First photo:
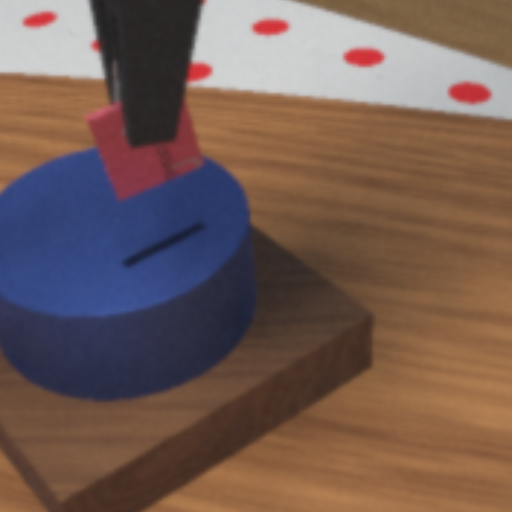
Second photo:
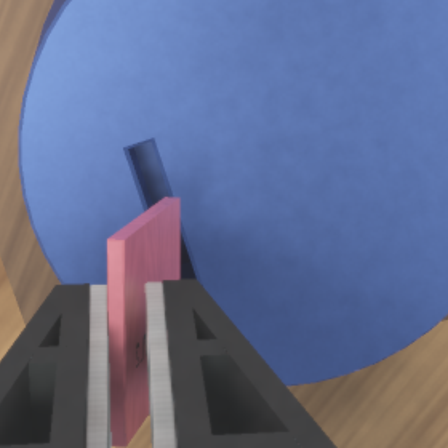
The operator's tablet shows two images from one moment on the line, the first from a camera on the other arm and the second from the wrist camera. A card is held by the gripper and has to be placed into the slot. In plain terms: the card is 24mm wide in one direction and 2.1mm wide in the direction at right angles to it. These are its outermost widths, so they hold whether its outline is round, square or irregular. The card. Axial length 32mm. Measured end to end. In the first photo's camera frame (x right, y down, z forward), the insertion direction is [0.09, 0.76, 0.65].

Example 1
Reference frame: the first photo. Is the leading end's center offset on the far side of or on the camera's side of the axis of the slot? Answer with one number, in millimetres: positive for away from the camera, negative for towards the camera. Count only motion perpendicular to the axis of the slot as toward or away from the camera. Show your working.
The first photo: leading end at [160, 180], slot at [163, 242]
The second photo: leading end at [173, 282], slot at [164, 221]
Let g be the gap along the axis, d the offset away from the first photo's camera, and s the offset to the right in the first photo
s ≈ 1.6 mm
In the first photo it looks 16.1 mm out along the axis: 0.79 g + 0.61 d = 16.1
In the second photo it looks 0.2 mm across the axis (right is positive): 0.95 d - 0.3 s = 0.2
Solving: g = 19.8 mm, d = 0.7 mm
Answer: 0.7

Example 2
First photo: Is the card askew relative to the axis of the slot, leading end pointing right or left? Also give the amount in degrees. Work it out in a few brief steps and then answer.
Leading end at [160, 180]
10 mm back along its center line: [152, 156]
If it were straight, that would be at [155, 148]
The difference has a component of 4.7 px left
At about 3.94 px/mm, that's 4.7 / 3.94 = 1.2 mm
Its tail end leans asin(1.2 / 10) = 7° that way, so its leading end points right
Answer: 7 degrees right

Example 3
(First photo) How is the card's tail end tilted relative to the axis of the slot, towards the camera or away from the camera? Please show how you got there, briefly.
Leading end at [160, 180]
10 mm back along its center line: [152, 156]
If it were straight, that would be at [155, 148]
The difference has a component of 5.9 px towards the camera
At about 2.1 px/mm, that's 5.9 / 2.1 = 2.8 mm
Its tail end leans asin(2.8 / 10) = 16° that way, so its leading end points away from the camera
Answer: towards

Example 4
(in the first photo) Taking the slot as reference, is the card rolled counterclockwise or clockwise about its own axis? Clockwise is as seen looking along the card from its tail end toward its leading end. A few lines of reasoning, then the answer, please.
Across its leading end, its midline runs from [118, 198] to [202, 162]
Matched to the slot, that would run from [124, 207] to [196, 154]
So it's rolled about 16° clockwise
Answer: clockwise
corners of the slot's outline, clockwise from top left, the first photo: [120, 259], [197, 220], [205, 226], [127, 266]
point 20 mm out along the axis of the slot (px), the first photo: [154, 182]
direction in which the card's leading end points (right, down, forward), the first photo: [0.17, 0.52, 0.84]
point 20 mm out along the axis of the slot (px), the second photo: [170, 271]
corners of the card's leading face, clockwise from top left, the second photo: [165, 196], [179, 197], [181, 367], [166, 366]
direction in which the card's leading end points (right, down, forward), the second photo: [0.20, 0.01, 0.98]
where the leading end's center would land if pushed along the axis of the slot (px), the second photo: [167, 231]
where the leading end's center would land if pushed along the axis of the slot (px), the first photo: [169, 240]

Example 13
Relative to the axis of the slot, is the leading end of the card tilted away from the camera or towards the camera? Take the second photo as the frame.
away

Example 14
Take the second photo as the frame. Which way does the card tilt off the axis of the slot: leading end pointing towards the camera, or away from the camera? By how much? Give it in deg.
12 degrees away

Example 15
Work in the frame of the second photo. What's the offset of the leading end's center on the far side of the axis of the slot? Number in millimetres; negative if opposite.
1.8
